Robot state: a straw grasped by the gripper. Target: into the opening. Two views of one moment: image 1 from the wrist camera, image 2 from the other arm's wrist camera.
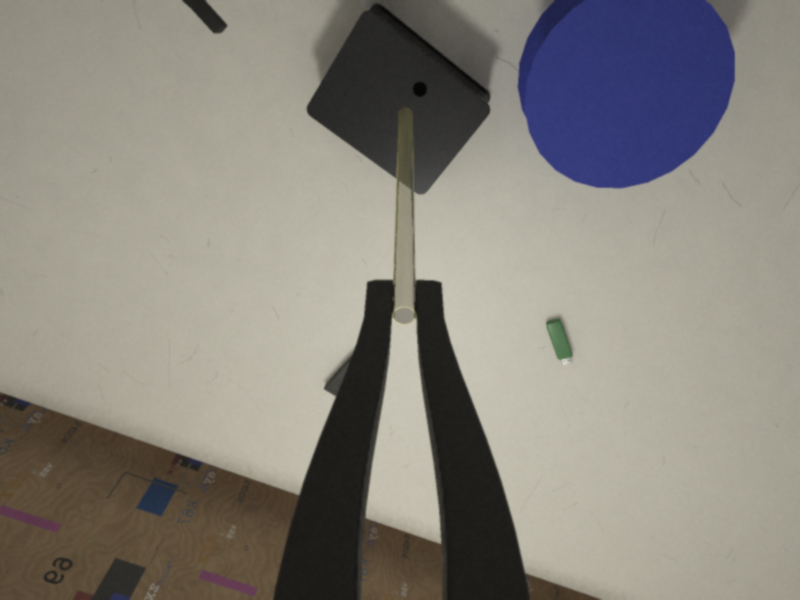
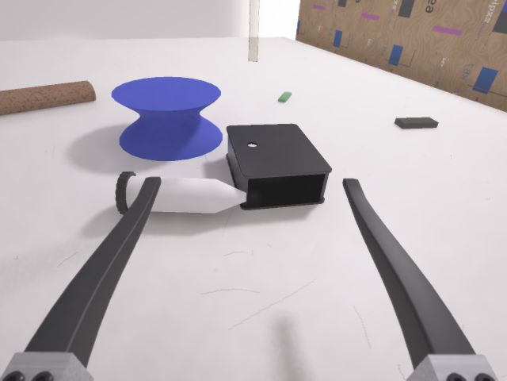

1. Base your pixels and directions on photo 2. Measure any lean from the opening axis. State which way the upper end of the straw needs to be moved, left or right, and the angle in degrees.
Right, 2 degrees
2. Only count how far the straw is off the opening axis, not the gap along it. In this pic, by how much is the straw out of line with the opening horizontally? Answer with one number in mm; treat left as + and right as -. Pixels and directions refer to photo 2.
+3.2 mm
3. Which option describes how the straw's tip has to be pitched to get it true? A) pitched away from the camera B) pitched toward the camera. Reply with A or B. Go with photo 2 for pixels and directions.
A
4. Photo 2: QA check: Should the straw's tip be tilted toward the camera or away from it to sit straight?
The tip should be tilted 9° away from the camera.
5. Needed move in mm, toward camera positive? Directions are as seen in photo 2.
-3.3 mm
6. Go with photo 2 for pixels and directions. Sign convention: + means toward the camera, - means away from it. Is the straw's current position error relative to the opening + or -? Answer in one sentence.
The error is +.
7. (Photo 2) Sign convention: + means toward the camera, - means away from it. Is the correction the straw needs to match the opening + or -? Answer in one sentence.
The correction is -.
